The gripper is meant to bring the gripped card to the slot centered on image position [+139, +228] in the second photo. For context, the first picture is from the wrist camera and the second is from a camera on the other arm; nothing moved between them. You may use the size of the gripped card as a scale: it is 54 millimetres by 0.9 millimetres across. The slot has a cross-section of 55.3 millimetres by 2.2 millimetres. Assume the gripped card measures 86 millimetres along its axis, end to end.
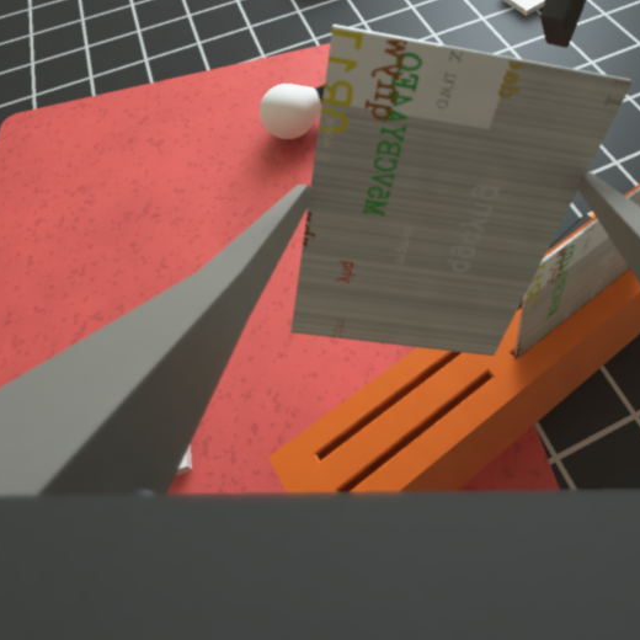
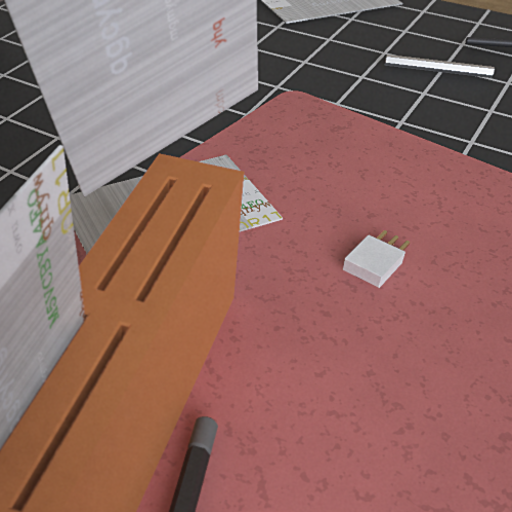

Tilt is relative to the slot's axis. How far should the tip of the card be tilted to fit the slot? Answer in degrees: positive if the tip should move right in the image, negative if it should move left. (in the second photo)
-8°

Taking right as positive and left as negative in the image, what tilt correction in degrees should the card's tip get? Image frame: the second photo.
-8°

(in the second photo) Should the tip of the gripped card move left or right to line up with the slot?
left

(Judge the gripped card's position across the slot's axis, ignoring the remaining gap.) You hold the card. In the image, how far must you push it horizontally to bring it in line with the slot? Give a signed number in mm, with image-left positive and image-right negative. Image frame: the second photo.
+9.7 mm

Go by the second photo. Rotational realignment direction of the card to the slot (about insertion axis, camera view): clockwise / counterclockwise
counterclockwise

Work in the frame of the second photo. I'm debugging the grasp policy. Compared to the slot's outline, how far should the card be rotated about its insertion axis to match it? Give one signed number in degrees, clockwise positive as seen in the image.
-36°

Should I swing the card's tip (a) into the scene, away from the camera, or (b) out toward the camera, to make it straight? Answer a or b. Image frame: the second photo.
b

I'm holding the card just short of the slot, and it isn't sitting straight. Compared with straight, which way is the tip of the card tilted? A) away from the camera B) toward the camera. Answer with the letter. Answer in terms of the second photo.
A

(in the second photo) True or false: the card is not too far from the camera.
True

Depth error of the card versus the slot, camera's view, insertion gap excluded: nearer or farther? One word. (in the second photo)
nearer
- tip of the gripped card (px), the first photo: (394, 343)
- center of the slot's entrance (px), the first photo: (418, 430)
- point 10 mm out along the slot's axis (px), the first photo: (416, 420)
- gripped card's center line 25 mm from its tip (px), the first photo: (414, 281)
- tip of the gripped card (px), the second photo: (172, 141)
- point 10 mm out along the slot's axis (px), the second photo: (138, 201)
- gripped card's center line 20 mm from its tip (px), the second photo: (161, 85)
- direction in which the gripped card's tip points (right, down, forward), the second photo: [0.15, 0.47, 0.87]
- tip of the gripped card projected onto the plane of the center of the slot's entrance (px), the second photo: (172, 244)
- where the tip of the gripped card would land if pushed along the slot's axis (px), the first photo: (404, 390)

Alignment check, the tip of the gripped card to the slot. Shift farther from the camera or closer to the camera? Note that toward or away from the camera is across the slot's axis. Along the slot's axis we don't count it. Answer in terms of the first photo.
closer

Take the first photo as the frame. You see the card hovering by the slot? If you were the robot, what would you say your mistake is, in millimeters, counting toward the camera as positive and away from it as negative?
-12.4 mm
